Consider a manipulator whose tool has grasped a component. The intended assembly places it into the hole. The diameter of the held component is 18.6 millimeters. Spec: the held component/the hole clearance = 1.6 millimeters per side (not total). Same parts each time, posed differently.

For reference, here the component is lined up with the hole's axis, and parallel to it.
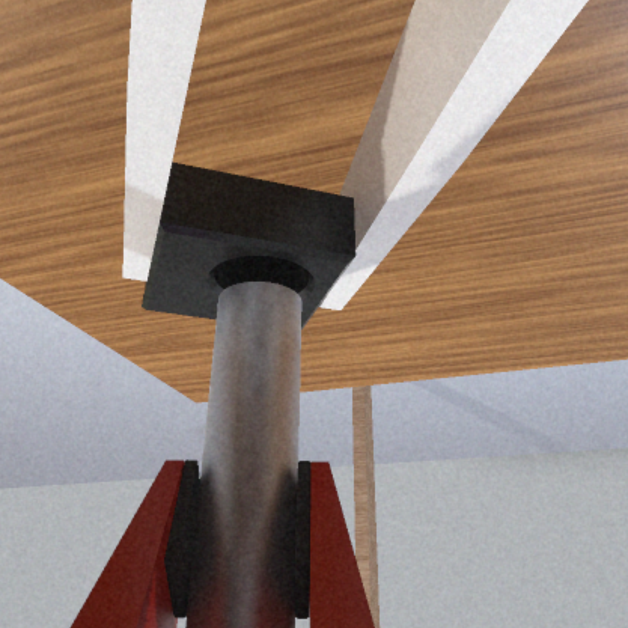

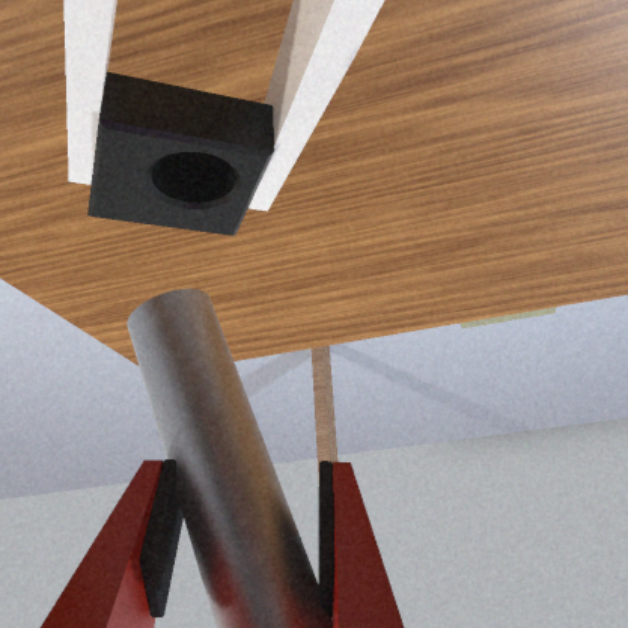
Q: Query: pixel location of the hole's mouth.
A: [193, 182]

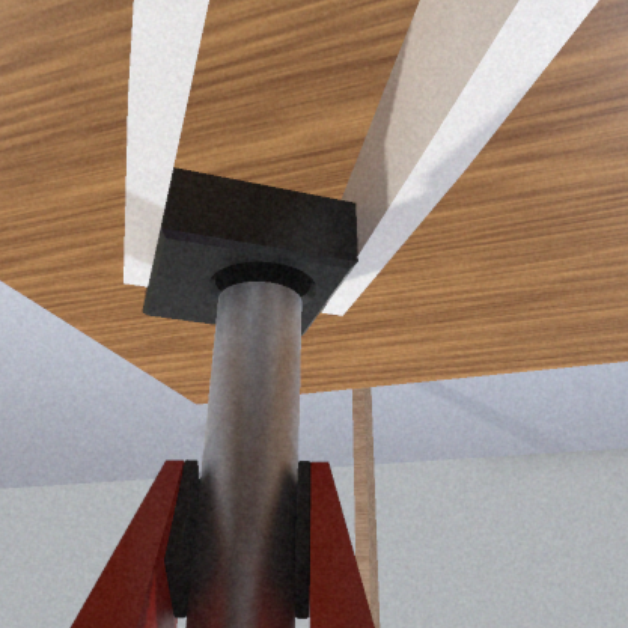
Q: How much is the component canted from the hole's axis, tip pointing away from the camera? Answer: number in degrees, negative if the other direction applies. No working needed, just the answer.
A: 0
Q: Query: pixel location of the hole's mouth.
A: [262, 288]

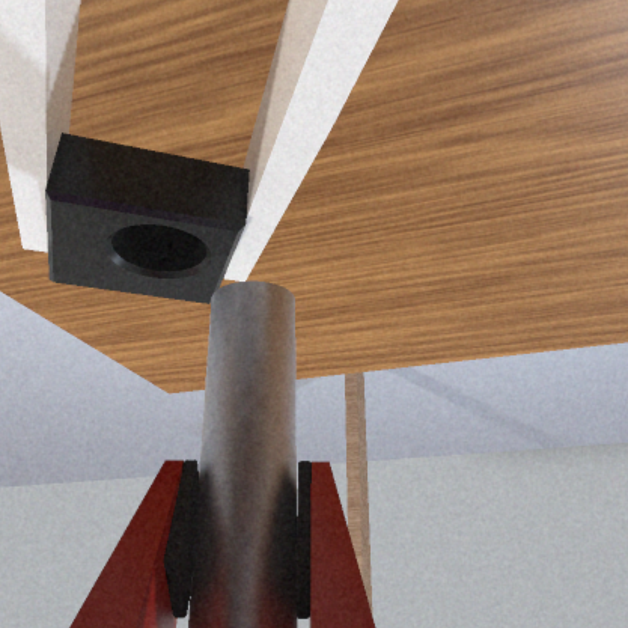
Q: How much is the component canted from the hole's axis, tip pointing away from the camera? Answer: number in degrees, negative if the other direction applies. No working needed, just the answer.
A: 0
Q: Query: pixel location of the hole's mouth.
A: [158, 253]

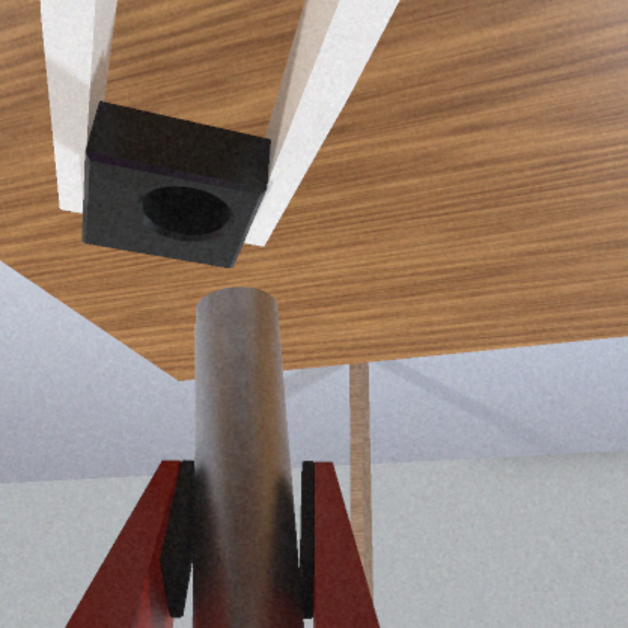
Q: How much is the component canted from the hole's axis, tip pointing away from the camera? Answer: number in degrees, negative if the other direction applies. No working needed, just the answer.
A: 6
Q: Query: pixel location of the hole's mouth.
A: [185, 215]

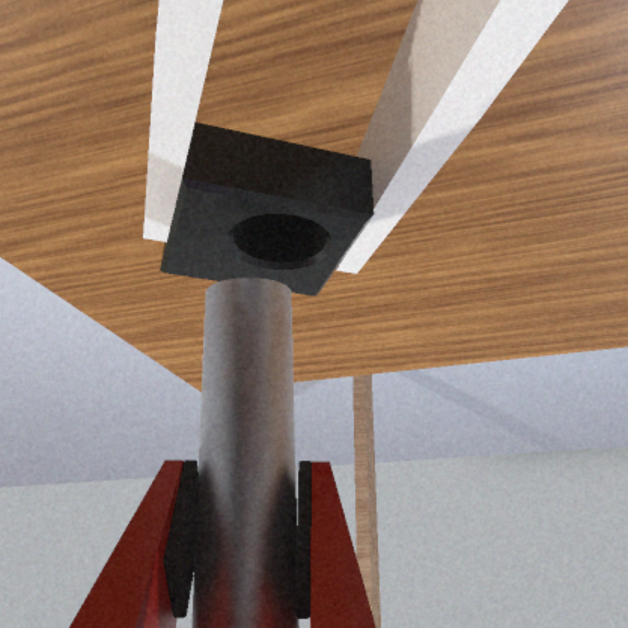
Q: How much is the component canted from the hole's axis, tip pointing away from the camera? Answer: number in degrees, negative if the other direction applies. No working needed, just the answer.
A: -6
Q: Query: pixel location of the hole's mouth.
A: [279, 243]

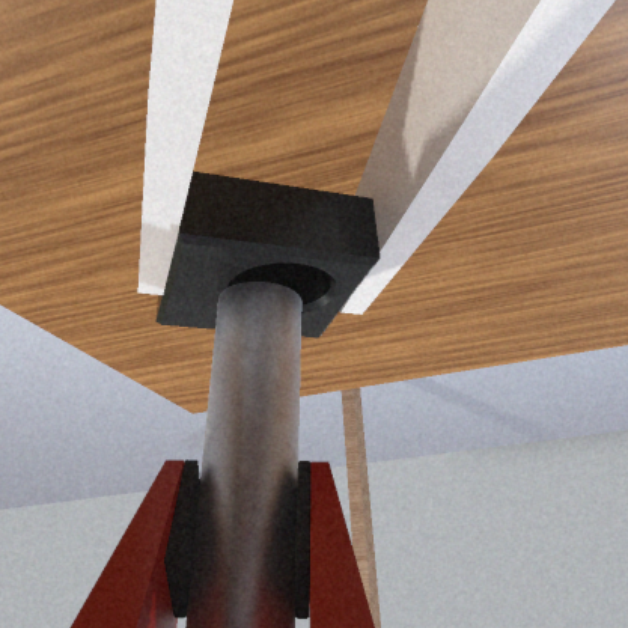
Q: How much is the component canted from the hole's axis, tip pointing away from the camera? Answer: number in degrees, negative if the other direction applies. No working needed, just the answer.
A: 0
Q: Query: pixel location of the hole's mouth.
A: [282, 291]

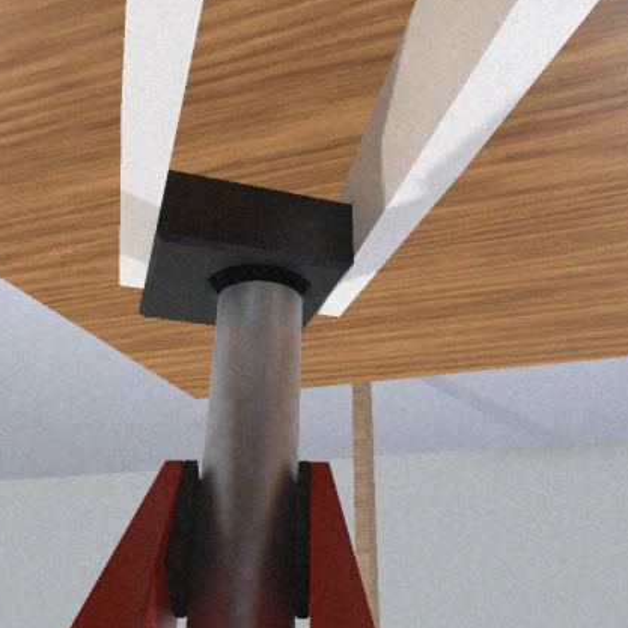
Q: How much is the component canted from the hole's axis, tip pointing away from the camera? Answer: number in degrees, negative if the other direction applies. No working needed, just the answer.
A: 0
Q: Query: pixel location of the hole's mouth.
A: [258, 290]
